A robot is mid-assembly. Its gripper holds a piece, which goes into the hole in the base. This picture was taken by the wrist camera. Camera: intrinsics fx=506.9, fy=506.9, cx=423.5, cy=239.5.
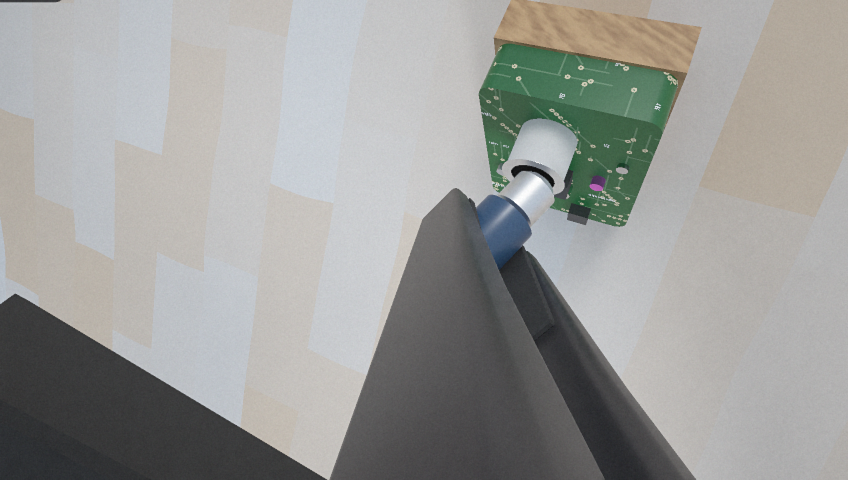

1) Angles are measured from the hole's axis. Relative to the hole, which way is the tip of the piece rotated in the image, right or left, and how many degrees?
Right, 21.1 degrees

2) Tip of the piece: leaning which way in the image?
Right

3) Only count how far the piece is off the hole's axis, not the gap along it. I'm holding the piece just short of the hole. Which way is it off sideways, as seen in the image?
Right.

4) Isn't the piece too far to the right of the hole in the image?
Yes

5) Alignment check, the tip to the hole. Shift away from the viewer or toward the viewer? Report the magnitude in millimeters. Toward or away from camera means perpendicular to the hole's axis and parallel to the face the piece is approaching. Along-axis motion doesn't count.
away, 4.5 mm

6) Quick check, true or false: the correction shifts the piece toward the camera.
False

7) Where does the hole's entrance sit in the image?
(532, 177)

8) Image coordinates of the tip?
(540, 183)

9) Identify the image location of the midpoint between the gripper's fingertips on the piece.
(479, 239)

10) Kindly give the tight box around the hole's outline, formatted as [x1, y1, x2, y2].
[511, 164, 554, 189]

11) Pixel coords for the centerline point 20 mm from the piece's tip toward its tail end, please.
(494, 231)

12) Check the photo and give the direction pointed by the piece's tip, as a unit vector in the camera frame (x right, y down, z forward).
[0.70, -0.69, 0.20]

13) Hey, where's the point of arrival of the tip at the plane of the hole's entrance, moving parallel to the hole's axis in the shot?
(544, 174)

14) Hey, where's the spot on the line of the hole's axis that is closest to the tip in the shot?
(528, 187)
